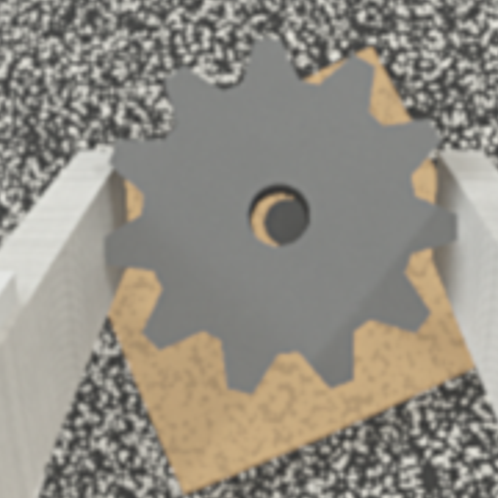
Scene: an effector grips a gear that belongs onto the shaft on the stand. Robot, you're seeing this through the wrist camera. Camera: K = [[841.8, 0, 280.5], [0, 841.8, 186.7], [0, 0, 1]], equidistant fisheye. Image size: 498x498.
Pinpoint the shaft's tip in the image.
(286, 221)
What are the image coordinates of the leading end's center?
(279, 222)
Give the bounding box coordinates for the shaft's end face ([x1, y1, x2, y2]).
[263, 198, 310, 245]
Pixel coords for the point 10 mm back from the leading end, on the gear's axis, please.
(279, 217)
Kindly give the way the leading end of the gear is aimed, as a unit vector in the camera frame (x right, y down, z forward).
[0.00, 0.10, 0.99]
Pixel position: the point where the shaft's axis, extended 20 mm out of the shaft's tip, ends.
(263, 200)
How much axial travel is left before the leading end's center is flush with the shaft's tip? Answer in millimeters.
Can't tell exactly from nearly end-on: probably 0 to 15 mm. A look from the side would help.
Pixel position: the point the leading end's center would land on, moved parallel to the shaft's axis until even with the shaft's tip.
(287, 228)
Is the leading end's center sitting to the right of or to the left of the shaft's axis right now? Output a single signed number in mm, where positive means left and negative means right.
-0.1
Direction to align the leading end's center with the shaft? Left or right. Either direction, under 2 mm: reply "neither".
neither
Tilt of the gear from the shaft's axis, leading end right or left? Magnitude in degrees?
Left, 10°
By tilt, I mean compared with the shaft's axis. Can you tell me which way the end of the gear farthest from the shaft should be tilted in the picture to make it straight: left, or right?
Left
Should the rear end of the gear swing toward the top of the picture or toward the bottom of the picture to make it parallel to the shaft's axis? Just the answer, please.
Up
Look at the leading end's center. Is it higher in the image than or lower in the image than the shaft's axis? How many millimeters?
Lower, 1.2 mm
